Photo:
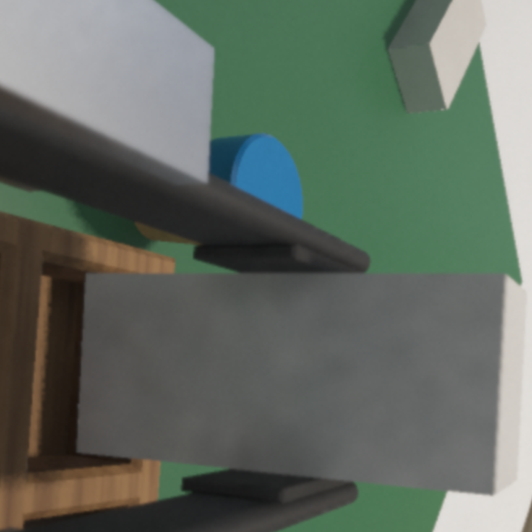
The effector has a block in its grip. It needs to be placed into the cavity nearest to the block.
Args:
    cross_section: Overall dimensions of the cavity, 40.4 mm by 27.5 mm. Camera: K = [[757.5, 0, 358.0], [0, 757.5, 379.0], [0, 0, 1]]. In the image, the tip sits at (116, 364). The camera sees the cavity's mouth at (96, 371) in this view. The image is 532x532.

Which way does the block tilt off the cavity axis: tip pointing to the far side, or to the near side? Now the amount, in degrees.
6 degrees to the near side
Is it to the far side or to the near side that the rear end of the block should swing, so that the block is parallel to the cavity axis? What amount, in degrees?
6 degrees to the near side
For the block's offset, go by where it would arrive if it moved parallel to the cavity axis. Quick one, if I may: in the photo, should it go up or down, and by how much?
Down, 2 mm
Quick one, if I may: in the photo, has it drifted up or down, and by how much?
Up, 2 mm
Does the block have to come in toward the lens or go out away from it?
in
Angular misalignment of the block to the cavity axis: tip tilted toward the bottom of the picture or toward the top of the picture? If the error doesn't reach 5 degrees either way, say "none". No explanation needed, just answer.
none
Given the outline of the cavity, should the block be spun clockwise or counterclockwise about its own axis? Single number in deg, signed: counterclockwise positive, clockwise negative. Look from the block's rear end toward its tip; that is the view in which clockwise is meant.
-1
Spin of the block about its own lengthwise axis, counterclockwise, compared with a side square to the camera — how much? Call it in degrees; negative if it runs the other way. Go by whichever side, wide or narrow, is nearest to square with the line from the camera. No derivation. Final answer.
0
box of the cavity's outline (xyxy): [33, 261, 150, 474]
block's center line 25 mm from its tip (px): (222, 370)
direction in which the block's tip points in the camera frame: [-0.93, -0.05, 0.36]
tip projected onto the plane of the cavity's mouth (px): (101, 363)
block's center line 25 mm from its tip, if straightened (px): (214, 371)
